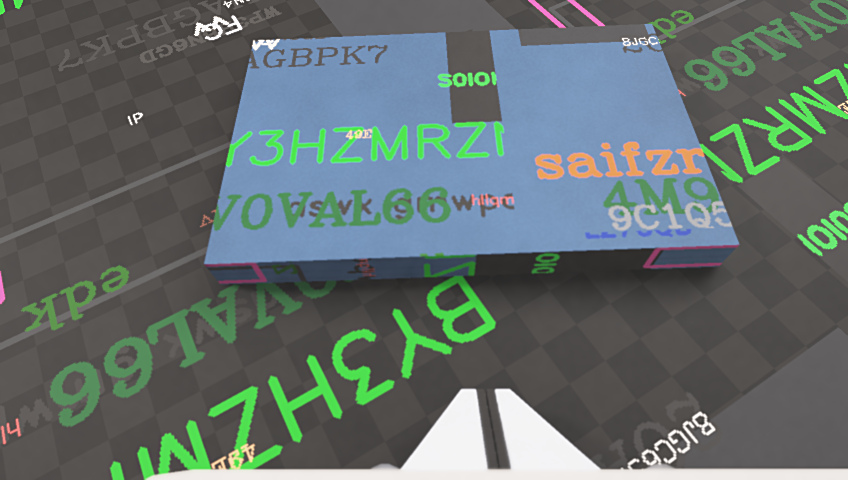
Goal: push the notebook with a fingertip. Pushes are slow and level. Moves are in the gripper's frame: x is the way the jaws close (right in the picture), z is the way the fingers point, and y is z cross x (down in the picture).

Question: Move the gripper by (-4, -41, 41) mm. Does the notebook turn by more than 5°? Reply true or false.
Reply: false

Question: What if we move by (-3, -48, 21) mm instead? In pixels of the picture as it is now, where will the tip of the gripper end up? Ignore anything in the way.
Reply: (464, 174)
